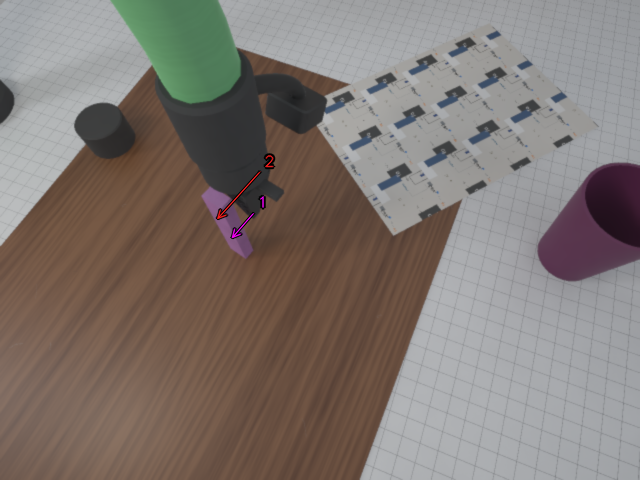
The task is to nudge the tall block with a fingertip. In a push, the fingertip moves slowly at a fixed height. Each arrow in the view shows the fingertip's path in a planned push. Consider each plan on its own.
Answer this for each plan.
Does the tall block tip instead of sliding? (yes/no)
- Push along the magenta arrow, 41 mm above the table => yes
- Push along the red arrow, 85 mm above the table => yes
